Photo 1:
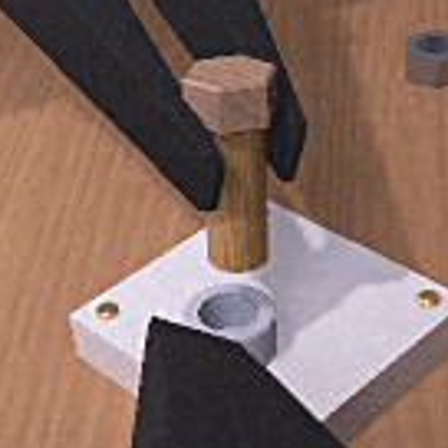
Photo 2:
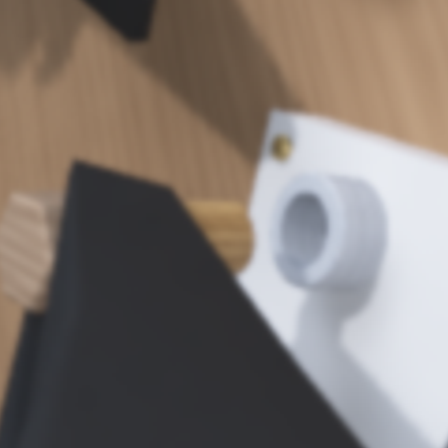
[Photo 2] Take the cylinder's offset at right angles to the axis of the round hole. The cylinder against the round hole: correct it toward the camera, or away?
toward the camera

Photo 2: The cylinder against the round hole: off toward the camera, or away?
away

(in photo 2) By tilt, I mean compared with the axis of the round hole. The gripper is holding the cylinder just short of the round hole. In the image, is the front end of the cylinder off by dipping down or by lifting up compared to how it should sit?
up

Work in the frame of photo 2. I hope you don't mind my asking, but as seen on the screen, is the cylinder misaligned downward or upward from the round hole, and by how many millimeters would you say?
Downward, 2.1 mm

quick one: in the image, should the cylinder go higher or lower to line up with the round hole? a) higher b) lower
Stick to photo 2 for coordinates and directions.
a

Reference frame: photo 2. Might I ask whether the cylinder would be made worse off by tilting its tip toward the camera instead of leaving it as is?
No

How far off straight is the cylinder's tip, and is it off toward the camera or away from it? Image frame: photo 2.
3°, away from the camera

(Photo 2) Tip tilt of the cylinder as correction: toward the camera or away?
As correction, the tip should be tilted 3° toward the camera.
